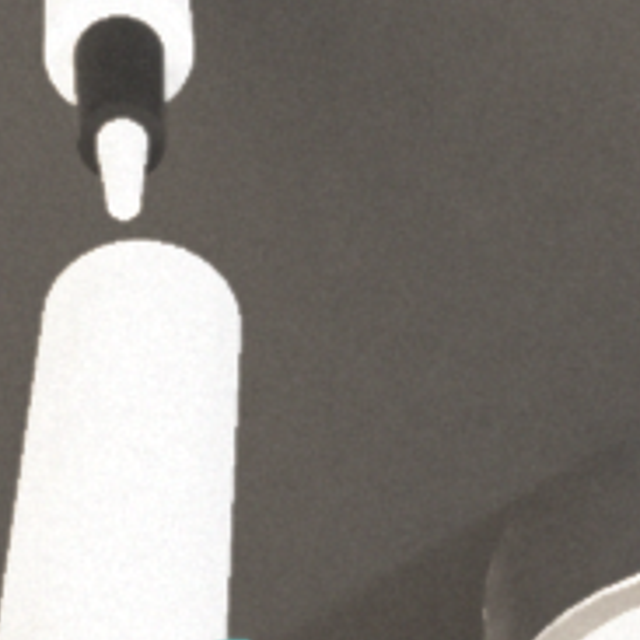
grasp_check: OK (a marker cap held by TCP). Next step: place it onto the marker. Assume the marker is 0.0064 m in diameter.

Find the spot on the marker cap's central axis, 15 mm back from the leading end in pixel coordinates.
(126, 485)
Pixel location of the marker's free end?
(124, 205)
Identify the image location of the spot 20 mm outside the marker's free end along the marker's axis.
(130, 387)
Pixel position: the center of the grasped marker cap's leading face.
(141, 323)
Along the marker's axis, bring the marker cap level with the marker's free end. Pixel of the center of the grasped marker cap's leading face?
(134, 134)
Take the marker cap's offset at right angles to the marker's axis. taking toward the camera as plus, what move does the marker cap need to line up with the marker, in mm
-4.9 mm
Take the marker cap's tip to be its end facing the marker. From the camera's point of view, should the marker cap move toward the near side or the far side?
Toward the far side.
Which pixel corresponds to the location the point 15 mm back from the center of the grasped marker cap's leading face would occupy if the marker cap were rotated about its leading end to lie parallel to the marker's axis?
(148, 484)
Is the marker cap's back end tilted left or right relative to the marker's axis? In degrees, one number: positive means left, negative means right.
4
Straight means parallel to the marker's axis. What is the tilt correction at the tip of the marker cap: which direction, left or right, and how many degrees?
Left, 4°
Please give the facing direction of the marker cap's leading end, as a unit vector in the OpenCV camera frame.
[0.07, -0.64, 0.77]
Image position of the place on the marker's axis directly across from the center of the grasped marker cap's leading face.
(130, 397)
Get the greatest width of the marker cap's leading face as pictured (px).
196
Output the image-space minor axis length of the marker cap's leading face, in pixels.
164
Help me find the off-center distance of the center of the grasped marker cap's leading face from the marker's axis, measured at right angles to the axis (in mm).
4.9
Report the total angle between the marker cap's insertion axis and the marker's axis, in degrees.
4
